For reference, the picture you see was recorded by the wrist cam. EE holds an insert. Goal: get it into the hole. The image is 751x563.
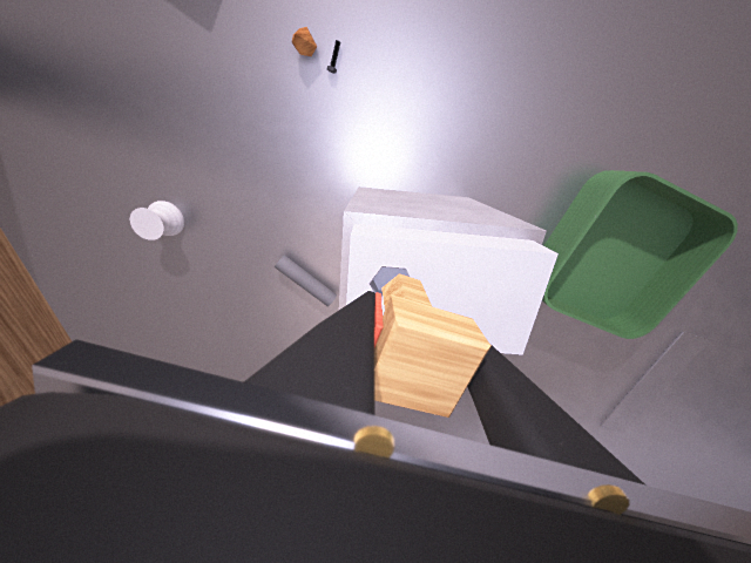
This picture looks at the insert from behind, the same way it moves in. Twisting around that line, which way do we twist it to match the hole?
Counterclockwise.
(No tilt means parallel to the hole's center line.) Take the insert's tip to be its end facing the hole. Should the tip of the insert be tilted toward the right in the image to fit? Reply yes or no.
yes
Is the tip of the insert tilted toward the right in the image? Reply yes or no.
no
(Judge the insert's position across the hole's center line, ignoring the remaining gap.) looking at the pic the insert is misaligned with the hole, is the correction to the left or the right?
to the left
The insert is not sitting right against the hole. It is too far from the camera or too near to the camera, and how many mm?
Too far from the camera, by 0.8 mm.
